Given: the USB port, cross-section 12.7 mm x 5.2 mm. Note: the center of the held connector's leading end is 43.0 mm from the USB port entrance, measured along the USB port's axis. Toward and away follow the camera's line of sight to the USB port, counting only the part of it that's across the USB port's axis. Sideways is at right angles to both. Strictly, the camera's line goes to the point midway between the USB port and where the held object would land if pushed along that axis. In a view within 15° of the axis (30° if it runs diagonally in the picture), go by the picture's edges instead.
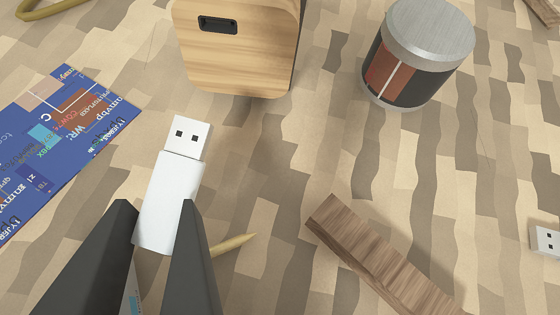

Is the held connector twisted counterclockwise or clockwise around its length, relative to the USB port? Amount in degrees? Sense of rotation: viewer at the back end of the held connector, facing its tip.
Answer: 5° counterclockwise

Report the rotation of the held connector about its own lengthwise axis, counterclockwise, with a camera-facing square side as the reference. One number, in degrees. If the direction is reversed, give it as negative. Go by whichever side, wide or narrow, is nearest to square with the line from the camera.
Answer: 22

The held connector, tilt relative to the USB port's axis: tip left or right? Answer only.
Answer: Right

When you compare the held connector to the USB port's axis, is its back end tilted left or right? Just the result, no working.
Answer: Left

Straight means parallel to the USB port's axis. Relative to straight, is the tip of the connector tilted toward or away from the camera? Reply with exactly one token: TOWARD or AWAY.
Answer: TOWARD

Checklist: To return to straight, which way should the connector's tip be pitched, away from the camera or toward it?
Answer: The tip should be pitched 24° away from the camera.

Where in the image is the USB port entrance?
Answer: (217, 25)

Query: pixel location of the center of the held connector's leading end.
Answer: (195, 120)

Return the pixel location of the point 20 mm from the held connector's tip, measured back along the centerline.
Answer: (175, 180)

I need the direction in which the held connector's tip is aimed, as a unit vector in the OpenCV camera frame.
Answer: [0.28, -0.96, 0.07]

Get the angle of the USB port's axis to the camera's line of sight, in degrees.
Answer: 43

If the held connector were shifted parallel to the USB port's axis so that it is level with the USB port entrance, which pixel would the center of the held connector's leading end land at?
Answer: (217, 25)

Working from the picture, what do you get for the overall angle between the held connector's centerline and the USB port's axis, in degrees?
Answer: 25
